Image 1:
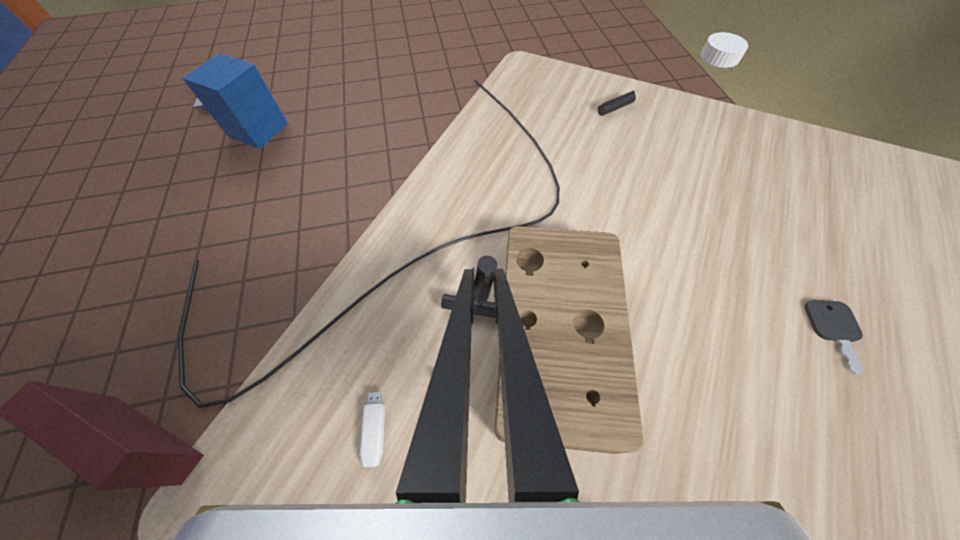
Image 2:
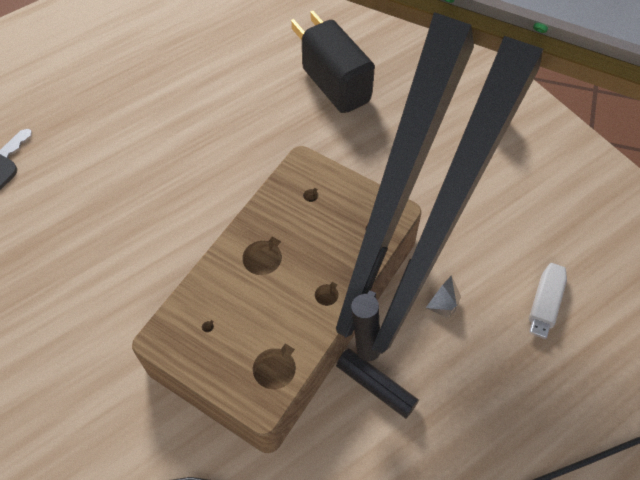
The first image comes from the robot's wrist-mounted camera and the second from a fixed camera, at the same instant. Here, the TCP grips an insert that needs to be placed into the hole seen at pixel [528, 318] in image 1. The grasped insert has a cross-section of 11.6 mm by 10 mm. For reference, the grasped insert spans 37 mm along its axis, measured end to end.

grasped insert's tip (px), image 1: [480, 295]
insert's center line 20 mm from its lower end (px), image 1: [484, 279]
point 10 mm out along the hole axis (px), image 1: [530, 311]
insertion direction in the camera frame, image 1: [0.02, 0.49, 0.87]
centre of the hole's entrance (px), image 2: [326, 294]
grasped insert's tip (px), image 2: [368, 350]
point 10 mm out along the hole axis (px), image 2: [326, 284]
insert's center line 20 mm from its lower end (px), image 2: [366, 327]
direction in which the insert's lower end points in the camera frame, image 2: [0.09, 0.56, 0.82]
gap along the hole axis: 0.7 mm
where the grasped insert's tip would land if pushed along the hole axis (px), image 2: [368, 350]
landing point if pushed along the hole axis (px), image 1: [480, 295]

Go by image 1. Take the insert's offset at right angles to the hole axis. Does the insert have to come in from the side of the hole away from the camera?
Yes

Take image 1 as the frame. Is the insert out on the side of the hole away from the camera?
Yes

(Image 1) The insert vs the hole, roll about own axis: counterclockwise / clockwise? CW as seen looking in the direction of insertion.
counterclockwise

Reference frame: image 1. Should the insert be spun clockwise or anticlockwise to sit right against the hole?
clockwise
